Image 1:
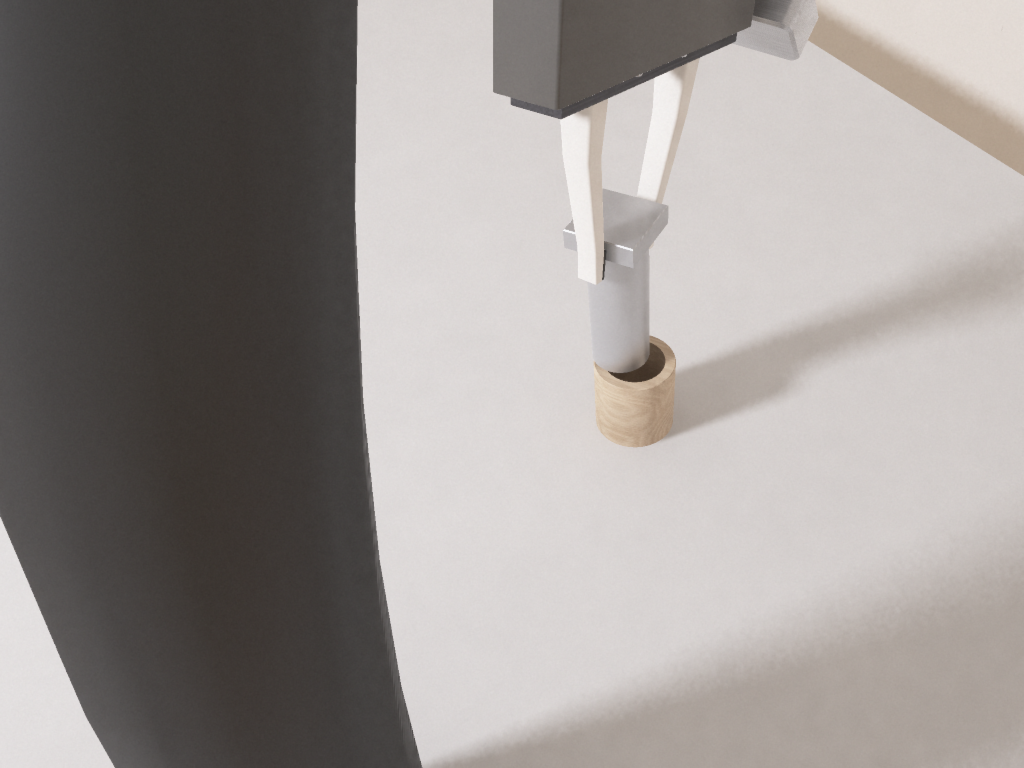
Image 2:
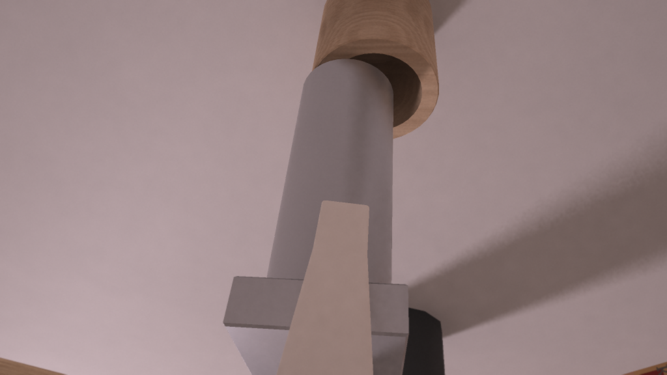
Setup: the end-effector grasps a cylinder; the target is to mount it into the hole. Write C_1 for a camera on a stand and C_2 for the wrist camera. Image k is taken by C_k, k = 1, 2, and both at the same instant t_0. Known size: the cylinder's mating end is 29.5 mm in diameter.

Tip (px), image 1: [620, 352]
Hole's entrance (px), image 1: [634, 360]
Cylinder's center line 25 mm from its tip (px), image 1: [619, 316]
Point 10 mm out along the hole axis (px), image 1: [634, 346]
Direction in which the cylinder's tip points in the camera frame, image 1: [0.11, 0.67, 0.73]
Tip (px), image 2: [347, 96]
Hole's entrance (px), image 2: [373, 94]
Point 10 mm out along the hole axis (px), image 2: [372, 114]
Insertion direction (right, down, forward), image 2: [0.08, -0.75, 0.66]
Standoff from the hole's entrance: 1.9 mm
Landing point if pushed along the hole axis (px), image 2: [348, 93]
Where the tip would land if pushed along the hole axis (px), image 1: [620, 354]

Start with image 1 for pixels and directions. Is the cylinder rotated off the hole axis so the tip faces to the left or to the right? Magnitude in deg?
1.1° right

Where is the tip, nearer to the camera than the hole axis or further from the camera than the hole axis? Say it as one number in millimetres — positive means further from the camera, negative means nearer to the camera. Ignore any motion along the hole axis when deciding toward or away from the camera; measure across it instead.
4.3

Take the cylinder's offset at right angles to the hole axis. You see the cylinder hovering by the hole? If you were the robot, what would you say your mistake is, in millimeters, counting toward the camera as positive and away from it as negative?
-4.3 mm

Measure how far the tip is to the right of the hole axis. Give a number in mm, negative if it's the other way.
-7.0

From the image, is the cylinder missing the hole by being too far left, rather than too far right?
Yes

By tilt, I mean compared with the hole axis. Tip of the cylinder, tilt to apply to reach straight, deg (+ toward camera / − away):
1.7°

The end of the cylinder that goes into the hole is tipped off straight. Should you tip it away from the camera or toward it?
toward
